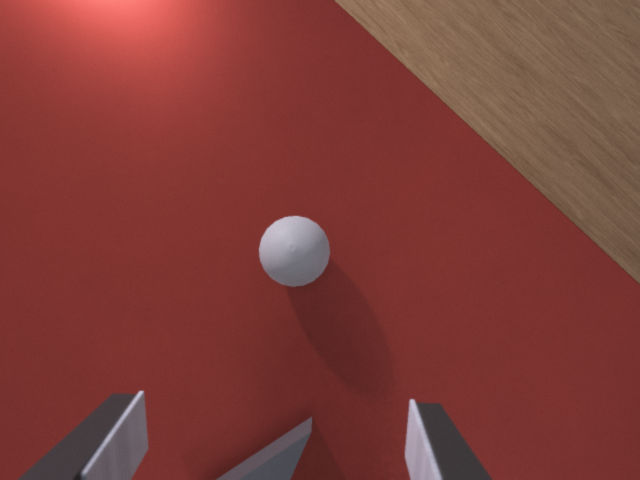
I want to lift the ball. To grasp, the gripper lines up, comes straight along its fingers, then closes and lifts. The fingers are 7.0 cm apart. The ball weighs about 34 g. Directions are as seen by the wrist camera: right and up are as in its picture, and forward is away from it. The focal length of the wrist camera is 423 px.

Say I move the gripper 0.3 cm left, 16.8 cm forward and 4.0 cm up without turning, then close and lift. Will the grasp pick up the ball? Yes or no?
Yes
